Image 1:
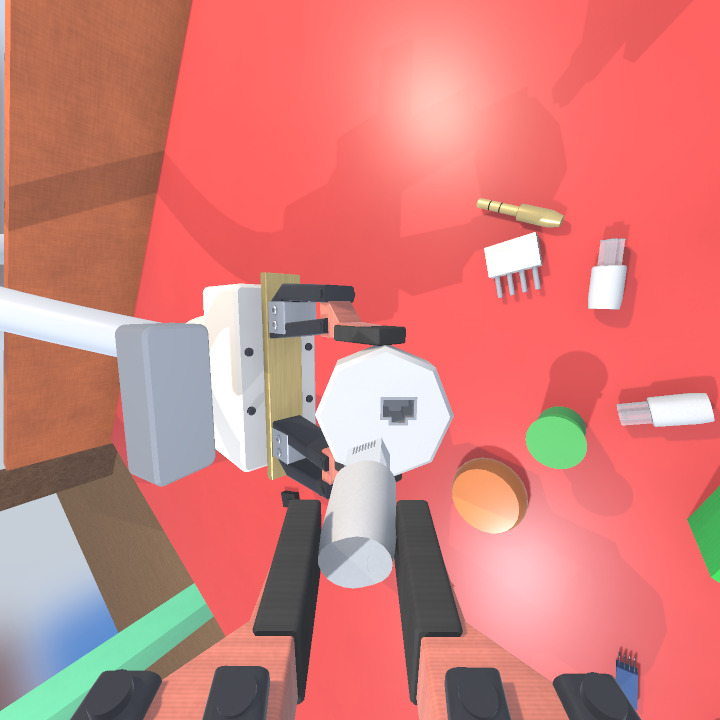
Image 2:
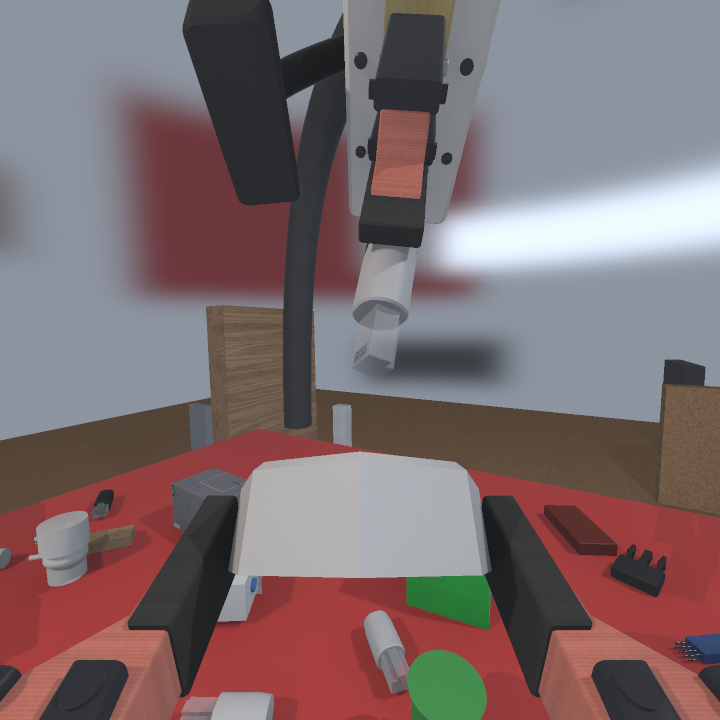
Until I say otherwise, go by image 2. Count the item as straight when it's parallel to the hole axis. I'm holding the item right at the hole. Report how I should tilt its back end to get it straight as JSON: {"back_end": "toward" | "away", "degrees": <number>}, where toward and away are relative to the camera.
{"back_end": "away", "degrees": 6}
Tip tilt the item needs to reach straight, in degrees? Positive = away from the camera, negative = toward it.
-6°
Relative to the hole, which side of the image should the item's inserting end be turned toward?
Right
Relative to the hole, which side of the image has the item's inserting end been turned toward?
Left
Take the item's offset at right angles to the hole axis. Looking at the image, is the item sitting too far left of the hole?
No
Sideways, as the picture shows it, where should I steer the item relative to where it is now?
Further left
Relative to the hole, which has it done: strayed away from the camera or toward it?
toward
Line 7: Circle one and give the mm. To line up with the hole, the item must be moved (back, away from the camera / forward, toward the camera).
Back, away from the camera, 12.2 mm
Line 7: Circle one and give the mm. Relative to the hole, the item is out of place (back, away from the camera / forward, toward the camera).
Forward, toward the camera, 12.2 mm
